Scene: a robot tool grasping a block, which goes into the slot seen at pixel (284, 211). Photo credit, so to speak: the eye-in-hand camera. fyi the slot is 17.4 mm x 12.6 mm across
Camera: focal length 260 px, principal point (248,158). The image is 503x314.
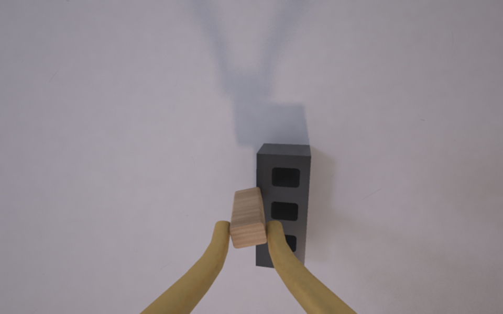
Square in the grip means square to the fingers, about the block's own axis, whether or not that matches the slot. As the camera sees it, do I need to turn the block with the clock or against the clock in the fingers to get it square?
with
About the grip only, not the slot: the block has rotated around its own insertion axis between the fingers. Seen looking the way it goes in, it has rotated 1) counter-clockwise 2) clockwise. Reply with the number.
1
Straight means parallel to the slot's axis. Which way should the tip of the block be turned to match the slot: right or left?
Right
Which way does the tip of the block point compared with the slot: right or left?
Left
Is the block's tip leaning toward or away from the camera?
It's leaning away from the camera.
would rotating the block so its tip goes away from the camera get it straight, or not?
no
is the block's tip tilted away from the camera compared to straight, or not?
yes
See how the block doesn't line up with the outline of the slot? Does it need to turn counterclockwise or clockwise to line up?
clockwise
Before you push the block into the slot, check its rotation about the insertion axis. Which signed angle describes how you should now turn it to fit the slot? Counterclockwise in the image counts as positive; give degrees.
-12°
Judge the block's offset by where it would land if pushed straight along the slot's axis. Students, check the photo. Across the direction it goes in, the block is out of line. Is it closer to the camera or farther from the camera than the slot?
Closer
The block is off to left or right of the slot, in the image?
Left
